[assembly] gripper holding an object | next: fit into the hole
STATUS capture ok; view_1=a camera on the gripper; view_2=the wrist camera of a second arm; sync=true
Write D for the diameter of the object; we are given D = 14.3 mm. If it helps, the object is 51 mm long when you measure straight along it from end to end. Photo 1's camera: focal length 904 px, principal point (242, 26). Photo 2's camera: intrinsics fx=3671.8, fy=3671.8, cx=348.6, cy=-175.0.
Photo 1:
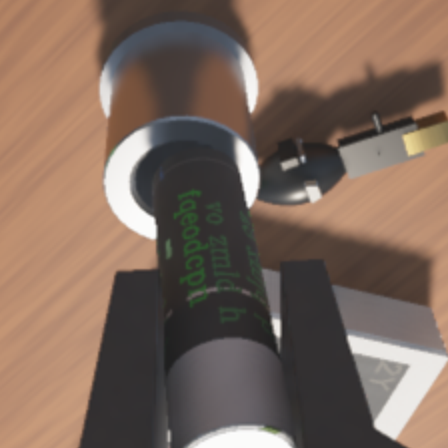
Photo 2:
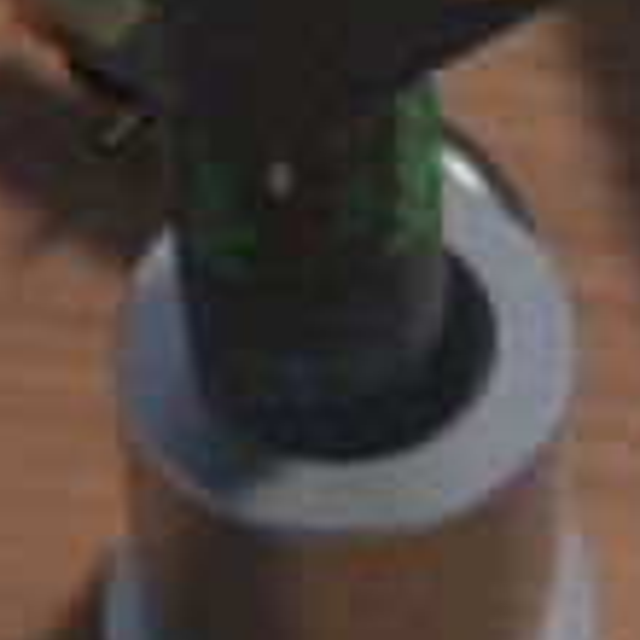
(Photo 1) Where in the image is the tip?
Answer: (197, 183)

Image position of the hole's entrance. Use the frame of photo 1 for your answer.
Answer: (182, 183)

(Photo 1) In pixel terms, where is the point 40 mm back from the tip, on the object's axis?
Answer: (226, 394)

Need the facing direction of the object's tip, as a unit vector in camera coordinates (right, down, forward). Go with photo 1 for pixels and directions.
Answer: [-0.13, -0.47, 0.87]

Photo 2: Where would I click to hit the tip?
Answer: (313, 303)

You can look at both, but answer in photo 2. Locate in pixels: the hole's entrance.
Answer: (342, 337)

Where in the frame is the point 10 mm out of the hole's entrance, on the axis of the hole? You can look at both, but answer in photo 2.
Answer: (338, 223)

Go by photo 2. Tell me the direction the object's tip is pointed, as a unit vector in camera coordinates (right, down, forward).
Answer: [0.05, 0.72, 0.69]

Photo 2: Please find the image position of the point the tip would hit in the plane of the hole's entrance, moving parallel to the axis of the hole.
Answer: (313, 308)

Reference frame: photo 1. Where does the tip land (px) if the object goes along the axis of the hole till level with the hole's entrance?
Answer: (197, 181)

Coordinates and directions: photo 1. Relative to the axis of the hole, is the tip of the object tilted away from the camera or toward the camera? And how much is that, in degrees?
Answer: 0 degrees

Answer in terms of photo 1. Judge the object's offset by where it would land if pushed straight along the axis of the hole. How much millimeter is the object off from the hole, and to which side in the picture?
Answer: 2.4 mm to the right

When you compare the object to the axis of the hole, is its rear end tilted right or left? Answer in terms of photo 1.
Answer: right

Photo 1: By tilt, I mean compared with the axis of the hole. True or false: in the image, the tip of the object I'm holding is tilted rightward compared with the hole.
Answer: False
